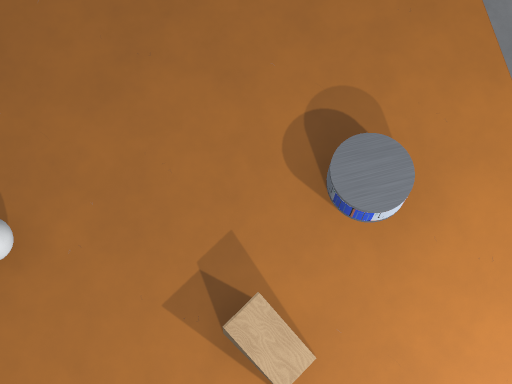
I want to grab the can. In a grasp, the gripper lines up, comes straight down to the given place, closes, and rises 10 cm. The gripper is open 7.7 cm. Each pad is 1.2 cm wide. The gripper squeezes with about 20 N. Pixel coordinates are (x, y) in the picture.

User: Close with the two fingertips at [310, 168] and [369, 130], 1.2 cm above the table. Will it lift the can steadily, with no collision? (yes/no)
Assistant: no
